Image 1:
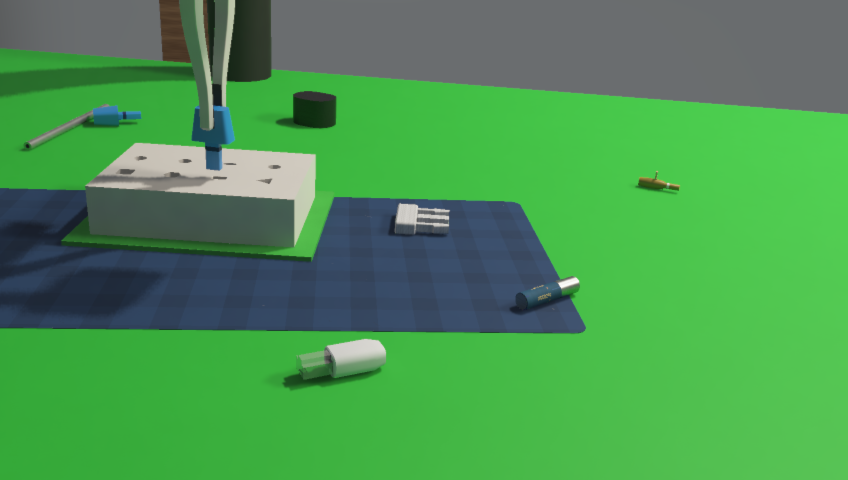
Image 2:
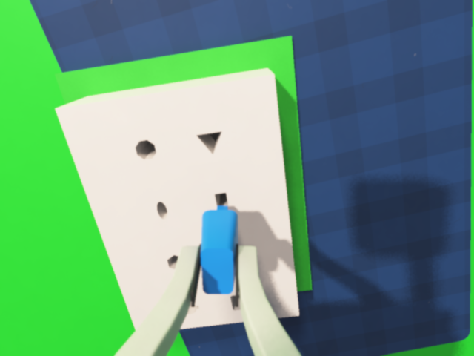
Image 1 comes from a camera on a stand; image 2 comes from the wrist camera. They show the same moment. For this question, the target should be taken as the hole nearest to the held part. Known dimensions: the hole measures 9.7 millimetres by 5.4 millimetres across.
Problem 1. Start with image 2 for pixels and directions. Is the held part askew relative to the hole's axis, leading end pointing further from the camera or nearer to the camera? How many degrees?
0°

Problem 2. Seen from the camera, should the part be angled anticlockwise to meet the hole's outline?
Yes

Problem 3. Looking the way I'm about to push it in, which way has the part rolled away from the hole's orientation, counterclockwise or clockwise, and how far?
Clockwise, 9°.

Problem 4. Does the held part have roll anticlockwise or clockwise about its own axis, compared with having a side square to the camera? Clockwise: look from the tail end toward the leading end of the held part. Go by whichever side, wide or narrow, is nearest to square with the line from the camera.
Anticlockwise

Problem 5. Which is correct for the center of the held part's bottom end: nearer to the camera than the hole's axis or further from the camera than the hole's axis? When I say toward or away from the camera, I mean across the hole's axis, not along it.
Further

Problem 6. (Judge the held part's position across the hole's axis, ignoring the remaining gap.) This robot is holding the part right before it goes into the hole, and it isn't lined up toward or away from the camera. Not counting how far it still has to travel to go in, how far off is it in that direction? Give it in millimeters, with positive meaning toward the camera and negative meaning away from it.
-3 mm
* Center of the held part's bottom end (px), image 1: (214, 168)
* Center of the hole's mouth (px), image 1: (219, 177)
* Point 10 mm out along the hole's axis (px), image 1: (218, 163)
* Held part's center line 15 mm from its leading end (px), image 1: (213, 147)
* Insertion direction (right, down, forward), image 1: [-0.06, 0.92, 0.40]
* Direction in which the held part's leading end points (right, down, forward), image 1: [-0.06, 0.92, 0.40]
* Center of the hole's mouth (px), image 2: (222, 202)
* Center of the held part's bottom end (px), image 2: (222, 214)
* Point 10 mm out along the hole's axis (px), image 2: (221, 212)
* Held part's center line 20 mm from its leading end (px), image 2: (220, 238)
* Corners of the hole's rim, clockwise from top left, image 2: (214, 194), (226, 192), (229, 210), (218, 212)
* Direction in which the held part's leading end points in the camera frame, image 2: [0.00, -0.38, 0.92]
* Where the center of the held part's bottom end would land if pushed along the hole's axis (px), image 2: (223, 208)
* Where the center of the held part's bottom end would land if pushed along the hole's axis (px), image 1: (214, 177)

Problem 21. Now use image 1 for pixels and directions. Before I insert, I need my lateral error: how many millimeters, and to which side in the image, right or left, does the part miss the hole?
3 mm, left

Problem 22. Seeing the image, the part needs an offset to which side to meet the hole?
The right
